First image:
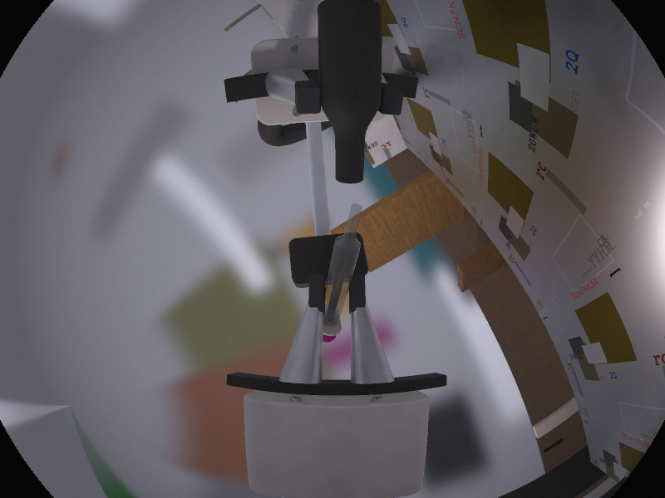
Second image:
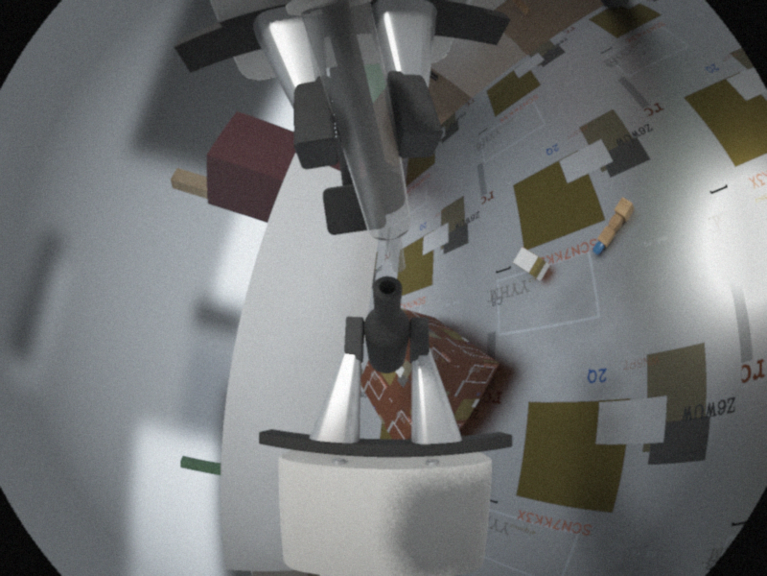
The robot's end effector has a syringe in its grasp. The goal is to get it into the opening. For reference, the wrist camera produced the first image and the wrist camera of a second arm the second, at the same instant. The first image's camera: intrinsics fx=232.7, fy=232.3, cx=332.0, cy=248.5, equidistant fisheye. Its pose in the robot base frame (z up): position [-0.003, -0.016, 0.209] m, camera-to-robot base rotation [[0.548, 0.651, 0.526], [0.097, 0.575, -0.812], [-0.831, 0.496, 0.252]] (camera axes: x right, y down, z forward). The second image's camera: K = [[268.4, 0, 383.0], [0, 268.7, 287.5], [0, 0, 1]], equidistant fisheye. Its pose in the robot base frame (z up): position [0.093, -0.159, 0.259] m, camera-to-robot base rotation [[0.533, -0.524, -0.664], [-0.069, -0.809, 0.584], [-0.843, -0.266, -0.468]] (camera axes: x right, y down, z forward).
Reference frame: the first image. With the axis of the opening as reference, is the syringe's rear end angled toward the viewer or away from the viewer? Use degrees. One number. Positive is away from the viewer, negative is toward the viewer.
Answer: -1.5
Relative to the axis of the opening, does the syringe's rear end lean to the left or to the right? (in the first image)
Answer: left
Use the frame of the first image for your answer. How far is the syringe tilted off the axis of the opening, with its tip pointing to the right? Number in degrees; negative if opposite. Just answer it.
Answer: 9.9
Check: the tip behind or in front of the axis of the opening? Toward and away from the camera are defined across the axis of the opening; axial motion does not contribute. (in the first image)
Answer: behind
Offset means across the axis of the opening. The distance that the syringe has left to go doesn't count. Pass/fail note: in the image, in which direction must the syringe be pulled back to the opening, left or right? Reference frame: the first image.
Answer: Left
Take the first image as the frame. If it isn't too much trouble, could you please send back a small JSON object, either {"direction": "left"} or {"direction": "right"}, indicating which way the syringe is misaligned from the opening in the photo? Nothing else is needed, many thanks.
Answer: {"direction": "right"}
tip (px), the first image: (356, 205)
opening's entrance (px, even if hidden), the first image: (349, 179)
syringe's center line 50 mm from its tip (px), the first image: (336, 290)
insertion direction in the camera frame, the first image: [-0.01, -0.82, -0.58]
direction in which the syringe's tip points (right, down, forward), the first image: [0.16, -0.81, -0.56]
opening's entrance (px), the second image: (387, 287)
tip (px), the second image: (398, 267)
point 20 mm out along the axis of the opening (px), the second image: (387, 248)
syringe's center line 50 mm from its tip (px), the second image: (363, 116)
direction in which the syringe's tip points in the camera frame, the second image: [0.18, 0.56, 0.81]
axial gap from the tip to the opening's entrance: 12.1 mm
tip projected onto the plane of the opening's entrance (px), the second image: (397, 288)
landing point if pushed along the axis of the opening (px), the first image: (357, 178)
